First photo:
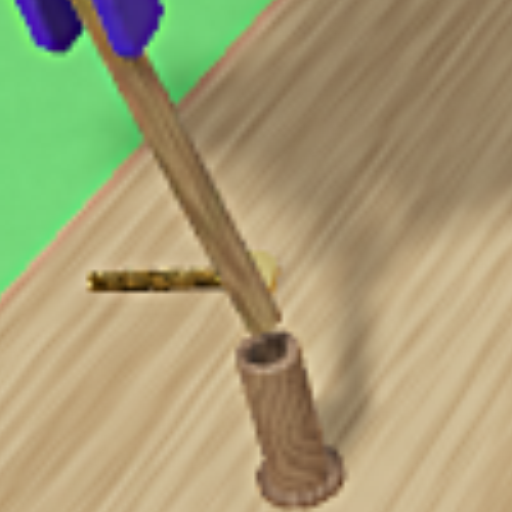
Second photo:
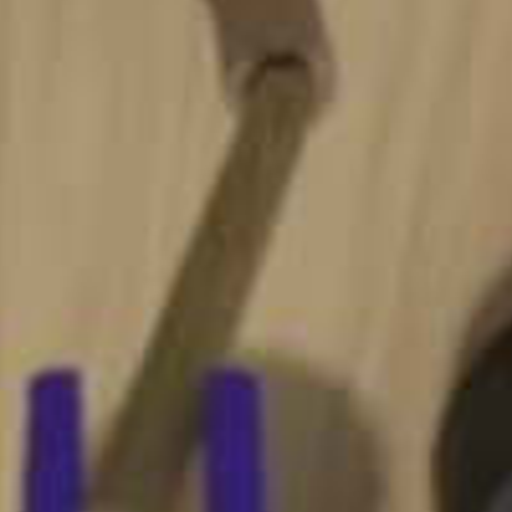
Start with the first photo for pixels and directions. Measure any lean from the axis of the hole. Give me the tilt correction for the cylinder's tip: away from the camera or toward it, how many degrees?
Away from the camera, 11.4°
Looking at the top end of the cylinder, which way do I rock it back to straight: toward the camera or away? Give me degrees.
Toward the camera, 11.4°
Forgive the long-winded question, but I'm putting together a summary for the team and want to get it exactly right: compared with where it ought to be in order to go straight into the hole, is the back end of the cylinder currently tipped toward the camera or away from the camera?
Away
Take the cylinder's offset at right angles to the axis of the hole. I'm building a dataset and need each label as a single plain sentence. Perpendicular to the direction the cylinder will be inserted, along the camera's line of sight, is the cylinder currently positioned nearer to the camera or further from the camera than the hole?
It is positioned further from the camera.
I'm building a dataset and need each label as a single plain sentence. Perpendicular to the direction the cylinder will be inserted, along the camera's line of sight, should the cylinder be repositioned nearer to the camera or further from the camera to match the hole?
It should be repositioned nearer to the camera.
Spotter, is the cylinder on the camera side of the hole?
No
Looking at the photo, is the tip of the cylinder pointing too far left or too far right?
It's pointing too far right.
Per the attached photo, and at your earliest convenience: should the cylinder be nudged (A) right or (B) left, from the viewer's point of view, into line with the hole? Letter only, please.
B
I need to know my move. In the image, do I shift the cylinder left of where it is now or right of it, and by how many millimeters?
Left of it, 1 mm
